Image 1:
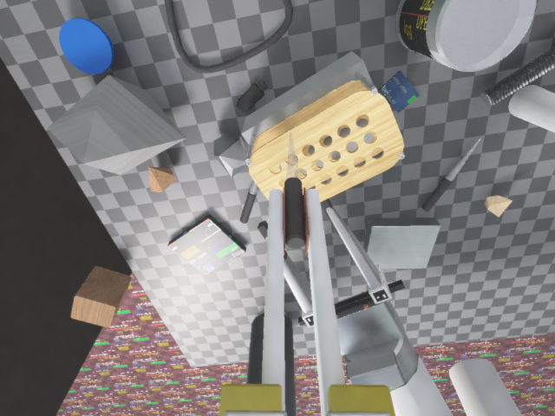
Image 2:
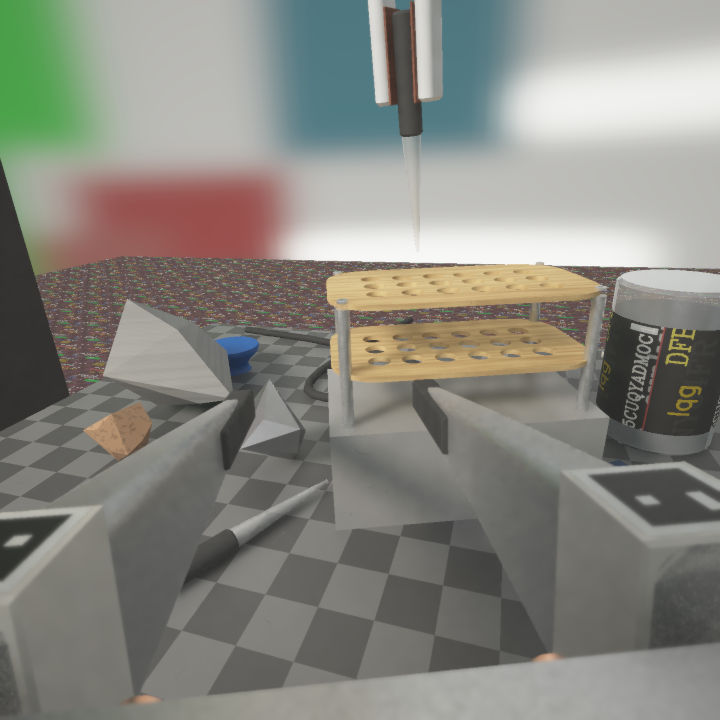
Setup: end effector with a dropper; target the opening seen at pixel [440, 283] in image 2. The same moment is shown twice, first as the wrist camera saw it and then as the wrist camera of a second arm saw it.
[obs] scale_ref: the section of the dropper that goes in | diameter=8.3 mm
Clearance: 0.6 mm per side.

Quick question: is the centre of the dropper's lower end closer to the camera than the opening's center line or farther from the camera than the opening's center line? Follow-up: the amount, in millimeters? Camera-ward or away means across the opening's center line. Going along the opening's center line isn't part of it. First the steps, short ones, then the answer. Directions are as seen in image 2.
Image 2: tip at (417, 251), opening at (440, 283)
Image 1: tip at (290, 133), opening at (317, 165)
Let g be the gap along the axis, d the offset away from image 2's camera, and s the offset to the right in image 2
s ≈ -10.5 mm
In image 2 it looks 15.0 mm out along the axis: 0.98 g + 0.22 d + 0.01 s = 15.0
In image 1 it looks -25.1 mm out along the axis: 0.46 g - 0.89 d - 0.06 s = -25.1
Solving: g = 8.0 mm, d = 33.0 mm
Answer: 33.0 mm farther
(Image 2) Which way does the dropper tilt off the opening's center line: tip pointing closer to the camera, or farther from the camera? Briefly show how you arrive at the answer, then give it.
If it were straight, the dropper would be seen about 81° from end-on
It's seen about 71° from end-on
Its tail end leans 81 - 71 = 10° closer to the camera, so its tip points farther from the camera
Answer: Farther
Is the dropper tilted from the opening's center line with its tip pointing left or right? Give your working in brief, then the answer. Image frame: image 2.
Tip at (417, 251)
50 mm back along its center line: (411, 139)
If it were straight, that would be at (419, 138)
The difference has a component of 7.0 px left
At about 2.29 px/mm, that's 7.0 / 2.29 = 3.1 mm
Its tail end leans asin(3.1 / 50) = 4° that way, so its tip points right
Answer: Right
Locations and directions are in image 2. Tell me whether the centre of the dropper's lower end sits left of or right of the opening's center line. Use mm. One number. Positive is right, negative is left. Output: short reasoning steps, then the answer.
Tip at (417, 251), opening at (440, 283)
Gap along the axis ≈ 8.0 mm
Pushed straight in, it lands at (417, 268)
Its miss has a component of 23.0 px left
Scale that way ≈ 2.2 px/mm
Offset = 23.0 / 2.2 = 10.5 mm
Answer: -10.5
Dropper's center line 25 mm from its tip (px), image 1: (291, 155)
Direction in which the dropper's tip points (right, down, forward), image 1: [0.01, -0.71, 0.71]
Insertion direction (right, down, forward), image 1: [0.01, -0.56, 0.83]
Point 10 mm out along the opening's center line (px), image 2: (441, 259)
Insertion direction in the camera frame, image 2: [0.03, 0.93, 0.37]
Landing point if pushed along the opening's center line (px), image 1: (290, 129)
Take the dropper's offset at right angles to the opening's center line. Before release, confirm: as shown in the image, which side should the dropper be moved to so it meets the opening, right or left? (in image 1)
Right
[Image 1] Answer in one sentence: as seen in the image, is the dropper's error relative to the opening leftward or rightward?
Its error is leftward.
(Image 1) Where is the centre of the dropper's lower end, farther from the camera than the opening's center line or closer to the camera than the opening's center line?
Closer
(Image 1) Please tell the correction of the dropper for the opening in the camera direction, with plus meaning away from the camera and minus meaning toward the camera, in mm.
+31.5 mm
